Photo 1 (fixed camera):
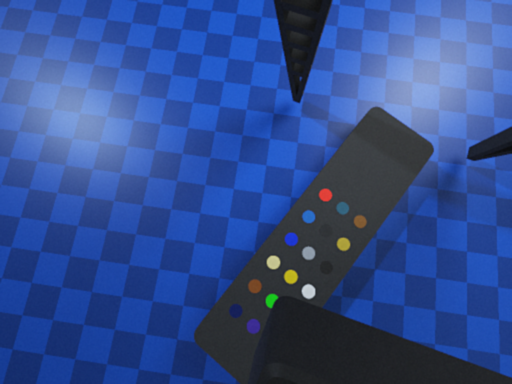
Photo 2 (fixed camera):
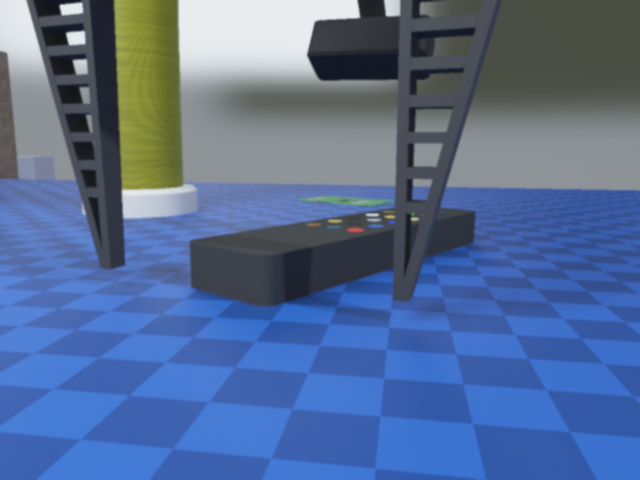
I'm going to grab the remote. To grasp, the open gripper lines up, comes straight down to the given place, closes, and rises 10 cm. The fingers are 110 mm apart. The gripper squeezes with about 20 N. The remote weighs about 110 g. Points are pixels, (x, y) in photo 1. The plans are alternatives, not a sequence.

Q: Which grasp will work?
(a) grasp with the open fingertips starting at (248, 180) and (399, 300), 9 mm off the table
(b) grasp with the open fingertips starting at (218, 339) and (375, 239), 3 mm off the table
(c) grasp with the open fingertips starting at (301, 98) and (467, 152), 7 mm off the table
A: (a)

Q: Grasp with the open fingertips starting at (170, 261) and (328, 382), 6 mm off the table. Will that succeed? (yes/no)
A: yes

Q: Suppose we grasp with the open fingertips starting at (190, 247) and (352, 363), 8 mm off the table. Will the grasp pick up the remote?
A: Yes.

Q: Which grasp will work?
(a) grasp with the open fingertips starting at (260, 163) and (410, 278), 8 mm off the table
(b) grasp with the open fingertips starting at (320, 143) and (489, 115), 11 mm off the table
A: (a)

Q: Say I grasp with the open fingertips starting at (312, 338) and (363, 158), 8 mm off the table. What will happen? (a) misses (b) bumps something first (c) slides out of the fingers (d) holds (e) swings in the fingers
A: b
